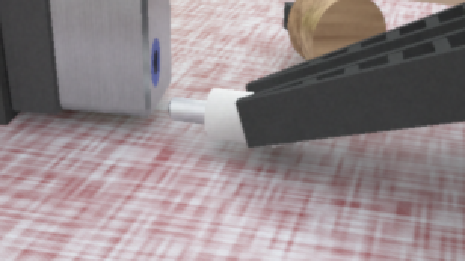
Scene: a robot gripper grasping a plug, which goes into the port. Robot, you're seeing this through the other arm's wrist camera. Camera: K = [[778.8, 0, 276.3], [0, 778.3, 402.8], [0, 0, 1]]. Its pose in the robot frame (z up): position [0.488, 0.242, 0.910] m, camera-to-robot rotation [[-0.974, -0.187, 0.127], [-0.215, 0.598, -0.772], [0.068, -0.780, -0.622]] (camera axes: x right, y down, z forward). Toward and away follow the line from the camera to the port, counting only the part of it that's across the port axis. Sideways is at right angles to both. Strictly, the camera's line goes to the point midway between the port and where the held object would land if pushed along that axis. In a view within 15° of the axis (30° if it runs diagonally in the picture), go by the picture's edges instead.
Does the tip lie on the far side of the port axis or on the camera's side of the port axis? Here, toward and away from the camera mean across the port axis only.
camera's side
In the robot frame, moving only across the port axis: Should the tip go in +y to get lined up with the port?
no
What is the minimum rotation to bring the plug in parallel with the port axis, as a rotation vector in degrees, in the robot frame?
[0, -3, 13]
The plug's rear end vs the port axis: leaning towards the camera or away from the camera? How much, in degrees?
13 deg towards
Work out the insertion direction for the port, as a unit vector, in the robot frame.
[0.99, 0.14, 0.00]
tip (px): (171, 108)
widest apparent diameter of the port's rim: 25 px
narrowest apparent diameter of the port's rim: 5 px
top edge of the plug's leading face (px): (171, 99)
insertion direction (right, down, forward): [-0.99, -0.10, 0.02]
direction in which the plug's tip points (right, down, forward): [-0.96, -0.20, 0.22]
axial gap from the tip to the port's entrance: 5 mm
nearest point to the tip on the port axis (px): (175, 64)
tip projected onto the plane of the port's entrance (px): (150, 106)
